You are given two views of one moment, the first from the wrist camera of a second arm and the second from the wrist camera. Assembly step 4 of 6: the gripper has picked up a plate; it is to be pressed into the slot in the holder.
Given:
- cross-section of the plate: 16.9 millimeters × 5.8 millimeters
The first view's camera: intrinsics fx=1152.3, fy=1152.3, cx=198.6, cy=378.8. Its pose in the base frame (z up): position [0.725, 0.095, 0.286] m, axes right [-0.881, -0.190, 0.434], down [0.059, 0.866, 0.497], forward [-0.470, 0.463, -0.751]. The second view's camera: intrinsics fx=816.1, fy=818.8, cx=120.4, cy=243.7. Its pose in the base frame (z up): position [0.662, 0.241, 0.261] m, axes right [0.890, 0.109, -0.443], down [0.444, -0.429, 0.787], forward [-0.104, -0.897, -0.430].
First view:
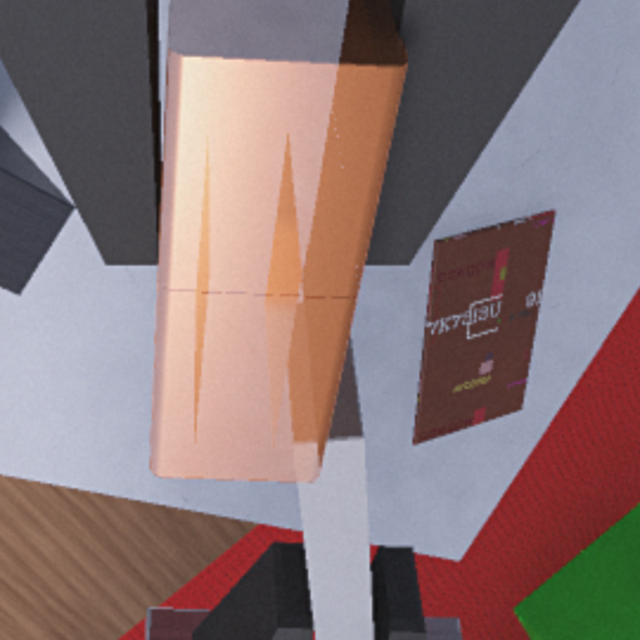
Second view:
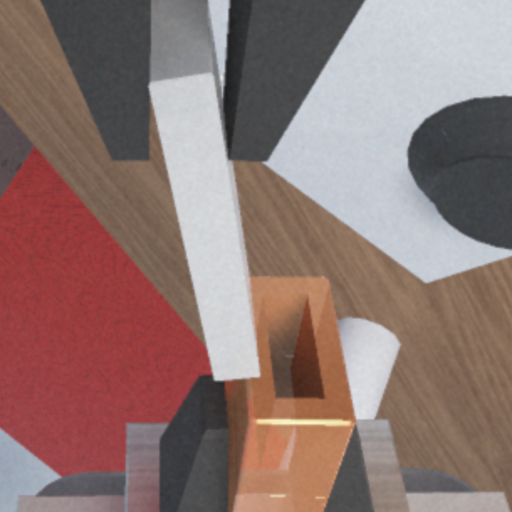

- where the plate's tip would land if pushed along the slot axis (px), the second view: [232, 331]
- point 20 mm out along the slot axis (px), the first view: [215, 513]
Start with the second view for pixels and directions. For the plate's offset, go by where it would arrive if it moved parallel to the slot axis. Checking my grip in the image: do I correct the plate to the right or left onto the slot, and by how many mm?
Right, 8.1 mm
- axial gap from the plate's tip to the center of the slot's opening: 0.8 mm
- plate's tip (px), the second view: [233, 327]
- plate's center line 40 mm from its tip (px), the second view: [189, 86]
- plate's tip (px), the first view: [320, 366]
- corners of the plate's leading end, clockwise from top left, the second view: [209, 283], [249, 278], [260, 377], [215, 381]
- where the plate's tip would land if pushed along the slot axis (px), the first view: [322, 359]
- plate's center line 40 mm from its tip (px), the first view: [341, 610]
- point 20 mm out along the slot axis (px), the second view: [315, 240]
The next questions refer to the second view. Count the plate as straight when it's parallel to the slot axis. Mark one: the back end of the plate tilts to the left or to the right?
left
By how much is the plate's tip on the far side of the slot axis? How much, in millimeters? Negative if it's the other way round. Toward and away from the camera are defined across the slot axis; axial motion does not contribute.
0.0
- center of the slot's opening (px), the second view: [292, 343]
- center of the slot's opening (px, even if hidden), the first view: [231, 371]
